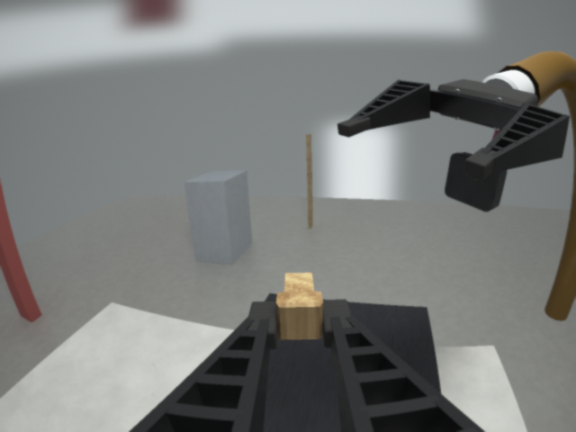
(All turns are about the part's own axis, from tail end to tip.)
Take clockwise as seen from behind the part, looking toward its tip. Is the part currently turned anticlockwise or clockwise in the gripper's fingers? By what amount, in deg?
Clockwise, 1°
